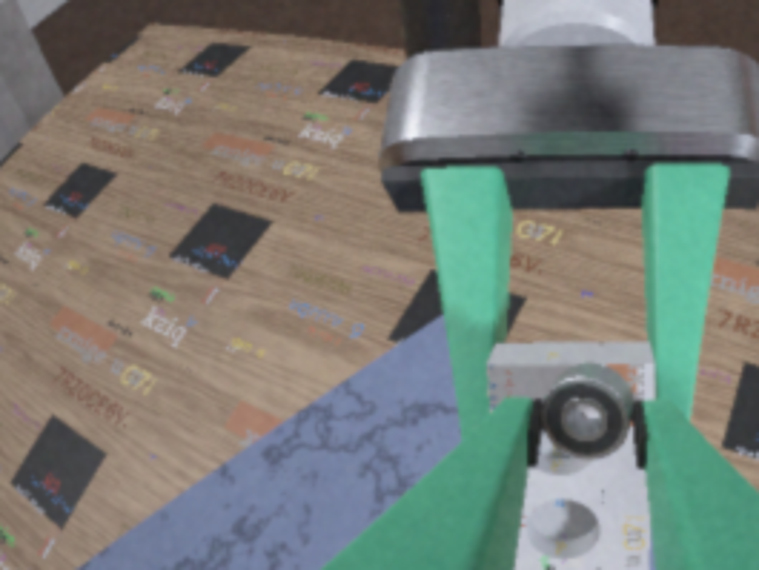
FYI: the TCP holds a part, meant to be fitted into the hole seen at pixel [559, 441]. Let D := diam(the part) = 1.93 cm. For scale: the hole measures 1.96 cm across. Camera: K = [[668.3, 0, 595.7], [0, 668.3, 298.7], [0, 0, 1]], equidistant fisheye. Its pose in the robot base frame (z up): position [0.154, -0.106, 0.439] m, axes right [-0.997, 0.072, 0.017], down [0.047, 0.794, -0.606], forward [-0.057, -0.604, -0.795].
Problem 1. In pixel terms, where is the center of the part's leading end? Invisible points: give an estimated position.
(592, 403)
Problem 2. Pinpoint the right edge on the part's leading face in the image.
(635, 409)
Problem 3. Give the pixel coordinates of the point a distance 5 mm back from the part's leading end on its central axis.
(588, 412)
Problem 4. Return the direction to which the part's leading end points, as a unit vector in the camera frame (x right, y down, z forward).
[0.18, -0.25, 0.95]
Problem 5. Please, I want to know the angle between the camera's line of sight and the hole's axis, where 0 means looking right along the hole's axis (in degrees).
27.2
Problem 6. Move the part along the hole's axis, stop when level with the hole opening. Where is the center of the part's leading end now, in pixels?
(592, 385)
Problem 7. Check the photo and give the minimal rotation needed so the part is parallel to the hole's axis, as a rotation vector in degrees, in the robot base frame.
[-1, -7, 9]
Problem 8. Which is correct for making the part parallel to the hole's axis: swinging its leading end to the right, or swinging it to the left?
left
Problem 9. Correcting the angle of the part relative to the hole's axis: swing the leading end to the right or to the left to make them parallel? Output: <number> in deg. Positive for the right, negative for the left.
-10.8
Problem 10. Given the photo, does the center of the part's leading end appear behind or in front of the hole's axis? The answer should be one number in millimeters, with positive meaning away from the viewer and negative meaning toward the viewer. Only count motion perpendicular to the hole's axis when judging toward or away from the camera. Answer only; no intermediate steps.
-15
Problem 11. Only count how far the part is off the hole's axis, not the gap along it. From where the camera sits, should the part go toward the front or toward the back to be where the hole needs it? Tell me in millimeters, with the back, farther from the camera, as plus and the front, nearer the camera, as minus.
+15 mm
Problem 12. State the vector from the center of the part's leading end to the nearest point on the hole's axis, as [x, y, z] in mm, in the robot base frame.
[8.5, 8.5, -11.8]
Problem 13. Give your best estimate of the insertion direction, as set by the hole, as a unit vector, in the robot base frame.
[-0.06, -0.79, -0.61]
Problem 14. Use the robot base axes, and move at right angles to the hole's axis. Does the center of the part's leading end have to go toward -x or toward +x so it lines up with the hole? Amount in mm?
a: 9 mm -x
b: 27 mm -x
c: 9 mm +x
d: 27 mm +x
c
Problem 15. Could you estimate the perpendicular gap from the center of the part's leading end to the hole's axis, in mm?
17
